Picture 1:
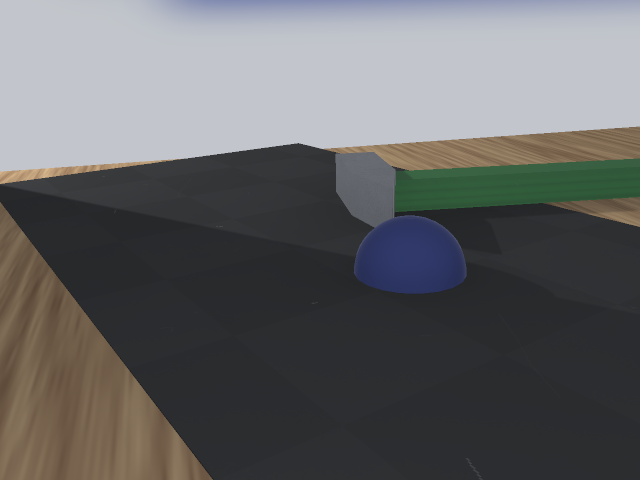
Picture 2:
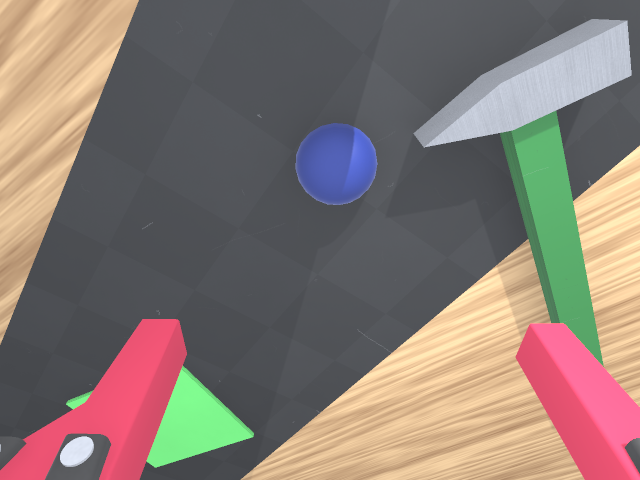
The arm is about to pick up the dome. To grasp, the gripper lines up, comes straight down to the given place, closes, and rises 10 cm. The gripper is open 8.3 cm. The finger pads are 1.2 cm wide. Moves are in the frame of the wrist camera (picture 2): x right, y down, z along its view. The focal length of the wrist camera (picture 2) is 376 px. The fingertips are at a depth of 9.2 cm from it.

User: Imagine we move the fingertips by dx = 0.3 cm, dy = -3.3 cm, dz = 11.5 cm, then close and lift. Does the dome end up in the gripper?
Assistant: No.

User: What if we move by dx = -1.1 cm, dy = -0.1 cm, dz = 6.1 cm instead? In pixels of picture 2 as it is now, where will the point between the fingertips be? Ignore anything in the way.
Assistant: (313, 297)

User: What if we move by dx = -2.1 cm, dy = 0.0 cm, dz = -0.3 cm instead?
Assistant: (266, 340)

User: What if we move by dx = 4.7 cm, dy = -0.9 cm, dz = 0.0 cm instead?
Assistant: (545, 303)

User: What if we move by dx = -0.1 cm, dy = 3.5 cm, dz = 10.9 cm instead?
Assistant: (332, 350)

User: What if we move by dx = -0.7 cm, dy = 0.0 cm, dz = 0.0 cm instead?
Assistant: (324, 339)

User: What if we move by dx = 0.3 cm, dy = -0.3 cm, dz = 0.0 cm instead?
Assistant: (367, 328)
